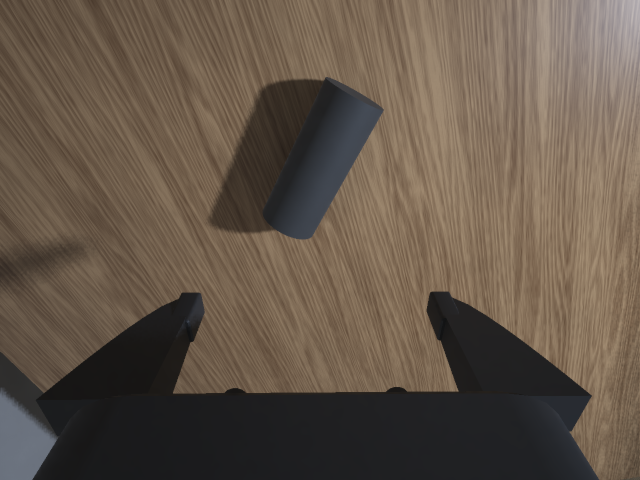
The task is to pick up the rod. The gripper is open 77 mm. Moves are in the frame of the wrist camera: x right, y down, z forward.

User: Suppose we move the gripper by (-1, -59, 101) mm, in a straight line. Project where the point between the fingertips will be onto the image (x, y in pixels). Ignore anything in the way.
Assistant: (315, 179)

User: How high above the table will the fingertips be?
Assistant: 10 mm

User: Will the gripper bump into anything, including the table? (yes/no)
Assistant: no

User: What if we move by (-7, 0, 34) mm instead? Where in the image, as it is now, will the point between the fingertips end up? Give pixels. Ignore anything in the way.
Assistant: (301, 288)

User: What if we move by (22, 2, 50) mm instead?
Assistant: (362, 287)
